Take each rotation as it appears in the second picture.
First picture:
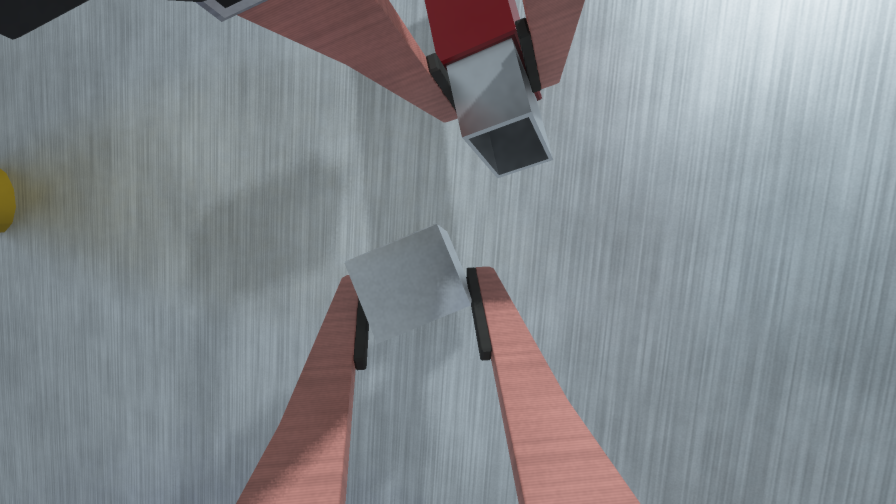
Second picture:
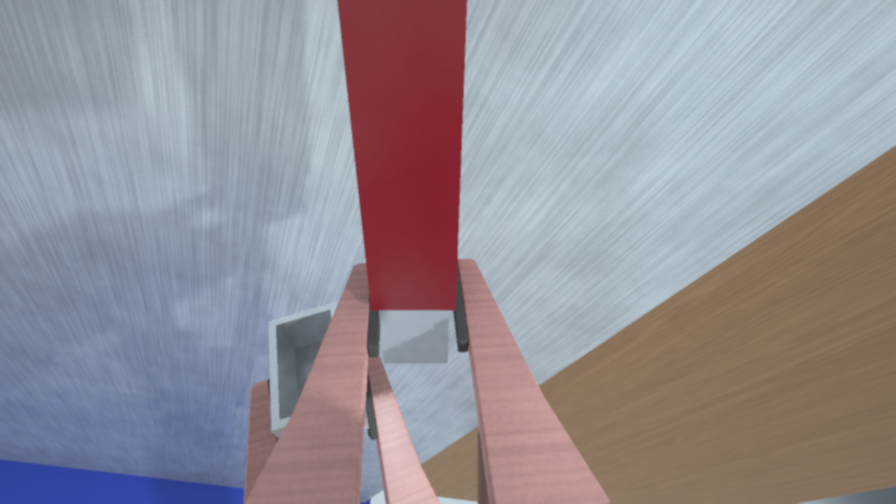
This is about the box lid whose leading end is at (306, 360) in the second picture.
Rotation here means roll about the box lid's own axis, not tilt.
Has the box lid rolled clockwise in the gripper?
Yes
